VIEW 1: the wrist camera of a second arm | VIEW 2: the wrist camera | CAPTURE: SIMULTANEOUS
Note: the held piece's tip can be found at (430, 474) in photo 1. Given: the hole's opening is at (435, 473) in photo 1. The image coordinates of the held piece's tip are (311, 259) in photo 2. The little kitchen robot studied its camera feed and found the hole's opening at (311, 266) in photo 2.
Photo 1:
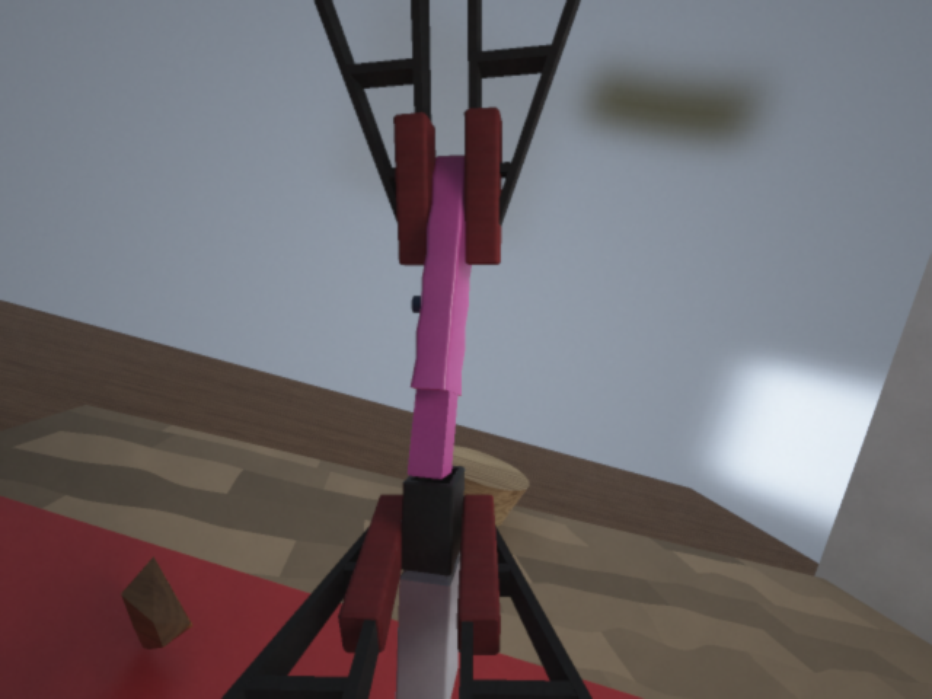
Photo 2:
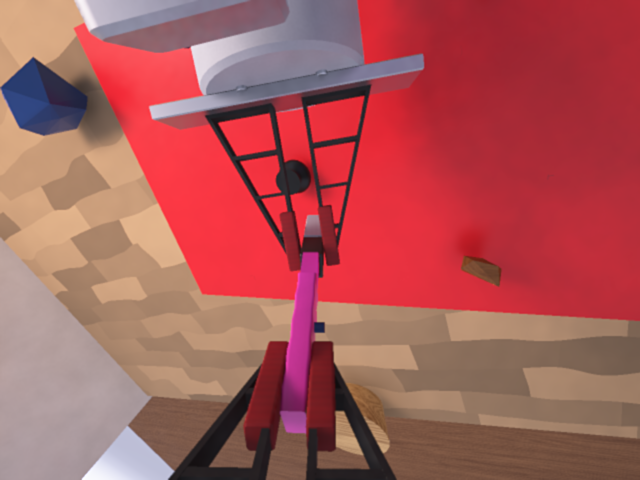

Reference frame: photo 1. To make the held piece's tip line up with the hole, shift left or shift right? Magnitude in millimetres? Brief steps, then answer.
Tip at (430, 474), hole at (435, 473)
Gap along the axis ≈ 1.3 mm
Pushed straight in, it lands at (430, 480)
Its miss has a component of 5.5 px left
Scale that way ≈ 4.88 px/mm
Offset = 5.5 / 4.88 = 1.1 mm
So: 1.1 mm right
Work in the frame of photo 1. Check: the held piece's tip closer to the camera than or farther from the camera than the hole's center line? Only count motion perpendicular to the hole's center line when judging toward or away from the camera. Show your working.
Photo 1: tip at (430, 474), hole at (435, 473)
Photo 2: tip at (311, 259), hole at (311, 266)
Let g be the gap along the axis, d the offset away from photo 1's camera, and s the offset to the right in photo 1
s ≈ -1.1 mm
In photo 1 it looks -0.2 mm out along the axis: 0.95 g + 0.31 d = -0.2
In photo 2 it looks -3.0 mm out along the axis: 0.56 g + 0.77 d + 0.3 s = -3.0
Solving: g = 1.2 mm, d = -4.3 mm
So: closer
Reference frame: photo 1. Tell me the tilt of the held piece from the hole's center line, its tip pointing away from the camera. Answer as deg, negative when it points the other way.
-10
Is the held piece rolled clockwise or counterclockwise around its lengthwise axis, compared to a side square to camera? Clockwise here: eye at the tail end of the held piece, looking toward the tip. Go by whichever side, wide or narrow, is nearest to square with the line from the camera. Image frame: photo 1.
clockwise
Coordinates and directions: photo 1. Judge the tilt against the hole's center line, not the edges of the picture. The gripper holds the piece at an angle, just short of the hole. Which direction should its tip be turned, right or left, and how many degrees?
Right, 3 degrees
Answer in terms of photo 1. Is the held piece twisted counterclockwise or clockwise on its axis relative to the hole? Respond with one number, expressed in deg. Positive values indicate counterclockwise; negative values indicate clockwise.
0
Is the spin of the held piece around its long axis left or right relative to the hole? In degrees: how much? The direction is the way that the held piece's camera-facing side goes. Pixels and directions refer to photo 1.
0°
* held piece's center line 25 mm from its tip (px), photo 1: (441, 351)
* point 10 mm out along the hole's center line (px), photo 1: (437, 426)
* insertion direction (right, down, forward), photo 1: [-0.04, 1.00, 0.02]
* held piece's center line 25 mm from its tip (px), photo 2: (306, 304)
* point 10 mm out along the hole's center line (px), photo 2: (310, 279)
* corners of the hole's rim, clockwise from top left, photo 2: (303, 257), (319, 257), (319, 275), (304, 275)
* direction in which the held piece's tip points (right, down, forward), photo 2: [0.04, -0.63, 0.77]
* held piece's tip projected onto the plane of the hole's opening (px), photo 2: (311, 258)
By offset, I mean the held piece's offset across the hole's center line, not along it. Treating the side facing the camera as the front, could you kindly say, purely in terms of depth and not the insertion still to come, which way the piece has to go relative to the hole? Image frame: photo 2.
Toward the back
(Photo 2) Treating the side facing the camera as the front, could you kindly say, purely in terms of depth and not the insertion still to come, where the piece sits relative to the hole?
In front of it
